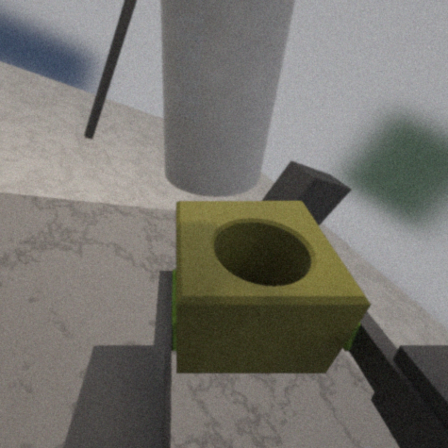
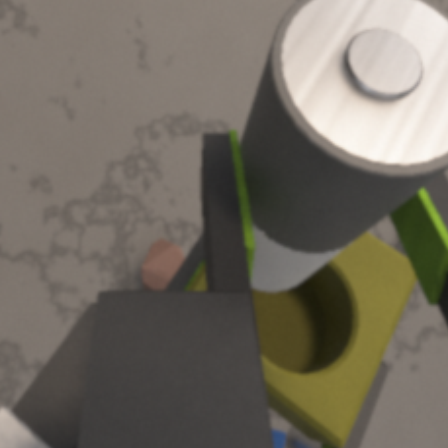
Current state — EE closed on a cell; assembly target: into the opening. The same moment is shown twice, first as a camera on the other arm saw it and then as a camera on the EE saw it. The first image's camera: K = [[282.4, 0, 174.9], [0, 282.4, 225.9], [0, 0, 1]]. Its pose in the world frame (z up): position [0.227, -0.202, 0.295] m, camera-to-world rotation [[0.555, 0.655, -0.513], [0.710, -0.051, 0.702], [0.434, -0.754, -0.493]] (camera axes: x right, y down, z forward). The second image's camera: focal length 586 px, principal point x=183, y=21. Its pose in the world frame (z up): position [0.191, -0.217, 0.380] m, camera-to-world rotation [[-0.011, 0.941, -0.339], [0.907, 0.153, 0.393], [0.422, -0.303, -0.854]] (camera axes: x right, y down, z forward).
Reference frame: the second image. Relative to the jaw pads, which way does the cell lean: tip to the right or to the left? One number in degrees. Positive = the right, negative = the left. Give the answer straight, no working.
0
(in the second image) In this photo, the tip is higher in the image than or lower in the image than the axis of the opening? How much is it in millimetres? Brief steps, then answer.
Tip at x=267, y=233, opening at x=298, y=308
Gap along the axis ≈ 18.2 mm
Pushed straight in, it lands at x=254, y=252
Its miss has a component of 56.1 px toward the top of the picture
Scale that way ≈ 4.99 px/mm
Offset = 56.1 / 4.99 = 11.2 mm
Answer: higher, 11.2 mm
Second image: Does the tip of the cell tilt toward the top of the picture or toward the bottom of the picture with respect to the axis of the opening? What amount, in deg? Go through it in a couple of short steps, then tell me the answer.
Tip at x=267, y=233
50 mm back along its center line: x=329, y=142
If it were straight, that would be at x=329, y=142
The difference has a component of 0.0 px toward the bottom of the picture
At about 7.79 px/mm, that's 0.0 / 7.79 = 0.0 mm
Its back end leans asin(0.0 / 50) = 0° that way
Answer: 0 deg
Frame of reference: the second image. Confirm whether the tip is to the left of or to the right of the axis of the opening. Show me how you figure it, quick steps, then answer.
Tip at x=267, y=233, opening at x=298, y=308
Gap along the axis ≈ 18.2 mm
Pushed straight in, it lands at x=254, y=252
Its miss has a component of 39.9 px to the left
Scale that way ≈ 4.56 px/mm
Offset = 39.9 / 4.56 = 8.8 mm
Answer: left
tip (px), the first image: x=211, y=173
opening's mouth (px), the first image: x=261, y=247
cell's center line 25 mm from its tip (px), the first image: x=222, y=41
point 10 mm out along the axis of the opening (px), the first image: x=269, y=214
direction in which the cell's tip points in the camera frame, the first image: [0.00, 0.80, 0.60]
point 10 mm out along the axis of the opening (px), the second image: x=308, y=302
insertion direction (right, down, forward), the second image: [-0.03, 0.53, 0.85]
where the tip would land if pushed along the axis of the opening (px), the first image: x=206, y=236
